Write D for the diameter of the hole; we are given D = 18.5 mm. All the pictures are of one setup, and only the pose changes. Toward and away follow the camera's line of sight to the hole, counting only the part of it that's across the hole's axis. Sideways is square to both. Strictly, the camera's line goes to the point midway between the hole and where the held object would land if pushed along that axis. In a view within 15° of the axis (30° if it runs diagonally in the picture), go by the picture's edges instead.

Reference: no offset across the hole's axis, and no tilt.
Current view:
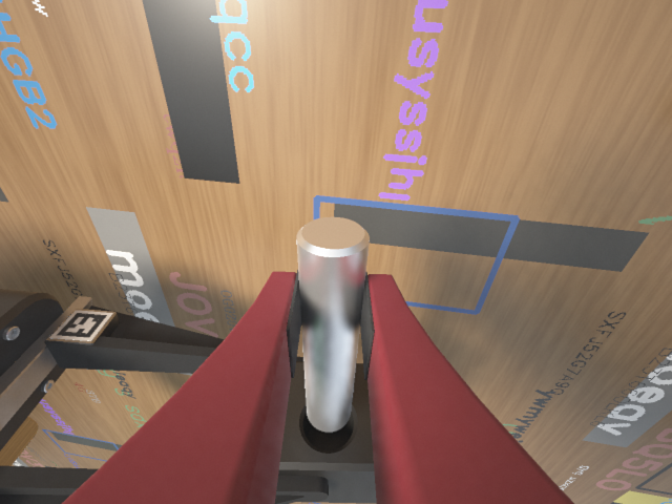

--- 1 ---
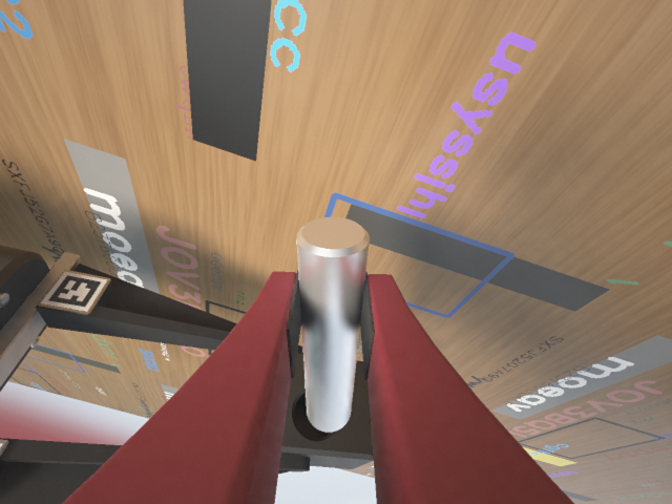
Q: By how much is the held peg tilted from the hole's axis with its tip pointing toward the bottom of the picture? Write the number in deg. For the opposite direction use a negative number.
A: +13.3
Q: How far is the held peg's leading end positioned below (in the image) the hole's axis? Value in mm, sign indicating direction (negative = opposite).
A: +5.1
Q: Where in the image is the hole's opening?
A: (317, 411)
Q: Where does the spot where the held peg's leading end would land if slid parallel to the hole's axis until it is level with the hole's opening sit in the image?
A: (315, 425)

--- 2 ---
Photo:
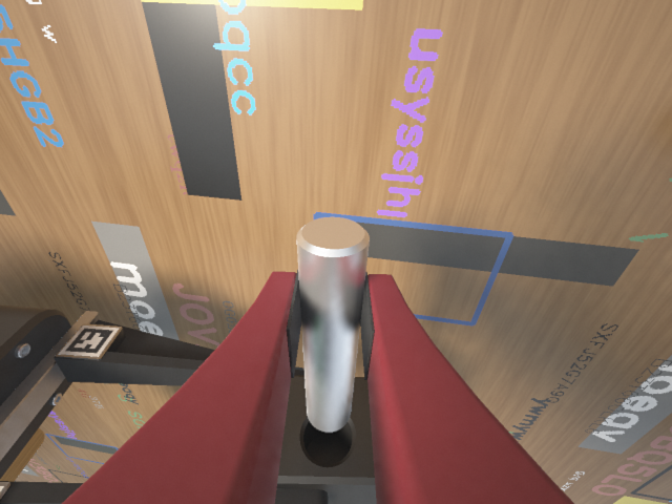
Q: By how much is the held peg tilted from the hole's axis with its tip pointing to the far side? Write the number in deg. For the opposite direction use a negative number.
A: 0.0
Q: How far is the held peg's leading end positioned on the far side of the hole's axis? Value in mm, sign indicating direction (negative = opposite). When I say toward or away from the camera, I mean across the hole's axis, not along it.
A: +1.0
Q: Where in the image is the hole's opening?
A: (328, 434)
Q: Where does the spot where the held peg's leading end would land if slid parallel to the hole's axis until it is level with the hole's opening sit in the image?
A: (328, 431)

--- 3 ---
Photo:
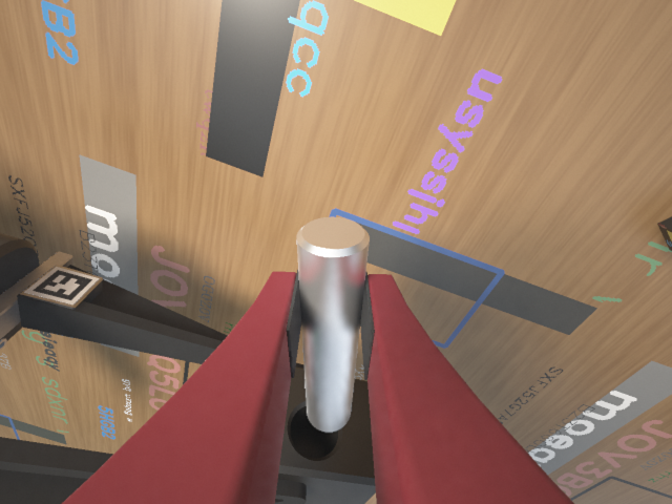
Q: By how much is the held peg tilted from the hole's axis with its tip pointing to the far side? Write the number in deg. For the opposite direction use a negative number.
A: +8.6
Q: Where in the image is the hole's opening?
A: (315, 428)
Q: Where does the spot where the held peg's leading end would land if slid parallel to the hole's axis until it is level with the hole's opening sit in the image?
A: (318, 428)
